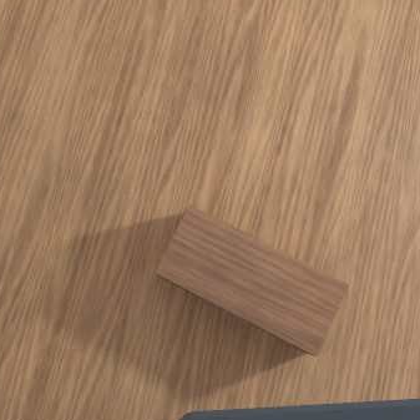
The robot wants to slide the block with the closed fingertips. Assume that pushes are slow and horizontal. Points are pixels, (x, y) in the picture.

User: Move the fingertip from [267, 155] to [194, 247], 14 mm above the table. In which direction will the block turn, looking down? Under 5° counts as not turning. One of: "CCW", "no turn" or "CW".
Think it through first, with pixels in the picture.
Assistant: In the picture, it goes mostly down.
The center of mass is at [249, 280].
The push's line passes left of the center of mass.
Pushing down, left of the center of mass, turns it counterclockwise.
Answer: CCW
